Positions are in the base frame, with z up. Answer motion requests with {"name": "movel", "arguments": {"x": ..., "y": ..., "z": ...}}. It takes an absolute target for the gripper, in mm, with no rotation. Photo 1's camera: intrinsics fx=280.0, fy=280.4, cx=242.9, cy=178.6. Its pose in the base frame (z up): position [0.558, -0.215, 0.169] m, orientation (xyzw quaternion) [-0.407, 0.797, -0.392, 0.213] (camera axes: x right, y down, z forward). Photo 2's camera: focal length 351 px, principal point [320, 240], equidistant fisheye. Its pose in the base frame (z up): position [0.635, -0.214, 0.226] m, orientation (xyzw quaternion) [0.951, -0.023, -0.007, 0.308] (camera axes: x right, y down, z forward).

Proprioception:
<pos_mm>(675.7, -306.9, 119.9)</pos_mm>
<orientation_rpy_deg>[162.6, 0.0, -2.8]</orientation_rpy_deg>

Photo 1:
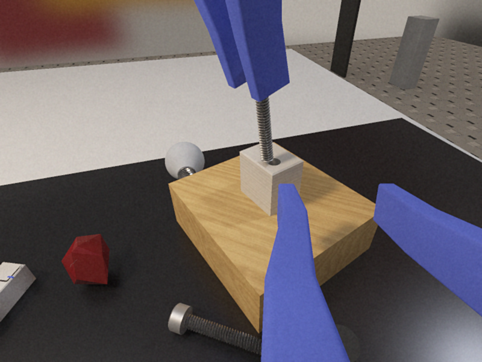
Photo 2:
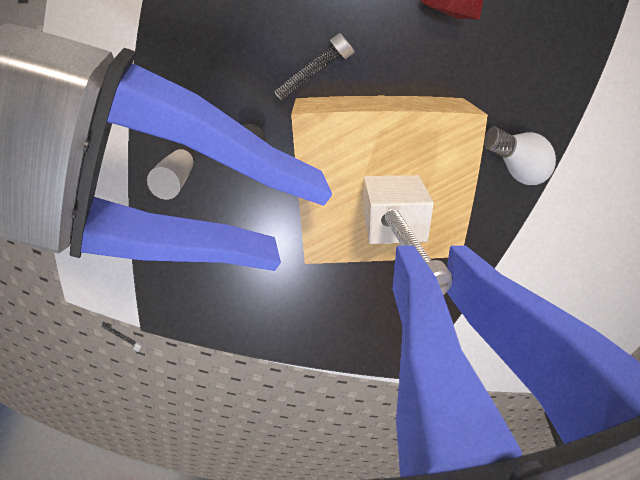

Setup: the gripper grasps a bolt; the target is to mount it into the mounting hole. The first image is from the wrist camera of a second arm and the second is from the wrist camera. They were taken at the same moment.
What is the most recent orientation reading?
[162.6, 0.0, -2.8]
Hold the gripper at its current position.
{"name": "movel", "arguments": {"x": 675.7, "y": -306.9, "z": 119.9}}
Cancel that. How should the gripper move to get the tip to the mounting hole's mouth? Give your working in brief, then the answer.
Now at (675.7, -306.9, 119.9)
Move by (-0.5, -5.0, -3.3)
x: 675.7 - 0.5 = 675.2
y: -306.9 - 5.0 = -311.9
z: 119.9 - 3.3 = 116.6
So: {"name": "movel", "arguments": {"x": 675.2, "y": -311.9, "z": 116.6}}
